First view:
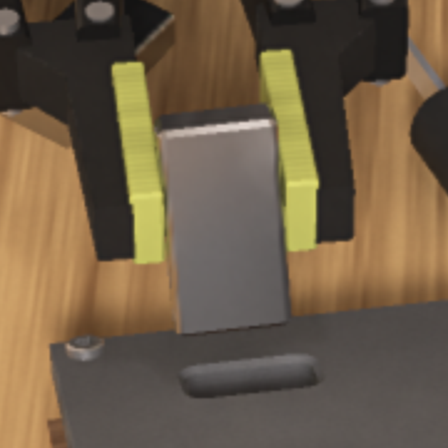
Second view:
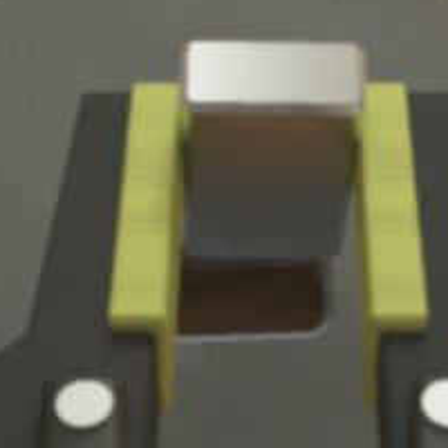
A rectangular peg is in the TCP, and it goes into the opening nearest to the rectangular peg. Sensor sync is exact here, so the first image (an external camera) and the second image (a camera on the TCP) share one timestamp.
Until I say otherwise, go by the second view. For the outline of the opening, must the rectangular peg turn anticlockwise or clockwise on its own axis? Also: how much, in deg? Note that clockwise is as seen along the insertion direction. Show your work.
Across its leading end, its midline runs from x=193, y=227 to x=333, y=229
Matched to the opening, that would run from x=193, y=229 to x=333, y=226
So it's rolled about 2° clockwise
=> 2 degrees anticlockwise
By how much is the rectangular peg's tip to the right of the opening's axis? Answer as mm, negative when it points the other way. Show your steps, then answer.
Leading end at x=263, y=228, opening at x=241, y=290
Gap along the axis ≈ 10.9 mm
Pushed straight in, it lands at x=263, y=266
Its miss has a component of 22.6 px to the right
Scale that way ≈ 8.23 px/mm
Offset = 22.6 / 8.23 = 2.7 mm
=> 2.7
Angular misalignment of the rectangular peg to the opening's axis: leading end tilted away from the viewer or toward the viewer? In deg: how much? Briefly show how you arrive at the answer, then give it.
Leading end at x=263, y=228
30 mm back along its center line: x=272, y=91
If it were straight, that would be at x=264, y=98
The difference has a component of 7.0 px away from the viewer
At about 8.81 px/mm, that's 7.0 / 8.81 = 0.8 mm
Its rear end leans asin(0.8 / 30) = 2° that way, so its leading end points toward the viewer
=> 2 degrees toward
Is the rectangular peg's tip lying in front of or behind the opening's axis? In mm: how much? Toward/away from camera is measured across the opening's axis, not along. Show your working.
The second view: leading end at x=263, y=228, opening at x=241, y=290
The first view: leading end at x=232, y=321, opening at x=251, y=376
Let g be the gap along the axis, d the offset away from the second view's camera, and s the offset to the right in the second view
s ≈ 2.7 mm
In the second view it looks 7.1 mm out along the axis: 0.39 g + 0.92 d - 0.02 s = 7.1
In the first view it looks 8.5 mm out along the axis: 0.91 g - 0.41 d - 0.04 s = 8.5
Solving: g = 10.9 mm, d = 3.2 mm
=> 3.2 mm behind
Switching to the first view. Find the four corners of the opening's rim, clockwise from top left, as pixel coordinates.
x=182, y=369, x=309, y=355, x=321, y=382, x=191, y=397
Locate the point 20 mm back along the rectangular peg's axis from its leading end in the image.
x=222, y=201
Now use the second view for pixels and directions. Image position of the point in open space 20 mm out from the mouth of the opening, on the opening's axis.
x=239, y=219
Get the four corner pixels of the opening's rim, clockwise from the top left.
x=156, y=252, x=322, y=246, x=328, y=329, x=156, y=335
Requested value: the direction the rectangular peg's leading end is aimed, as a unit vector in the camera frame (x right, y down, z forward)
[-0.03, 0.48, 0.87]
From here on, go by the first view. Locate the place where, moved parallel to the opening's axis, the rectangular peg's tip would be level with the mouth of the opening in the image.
x=236, y=386
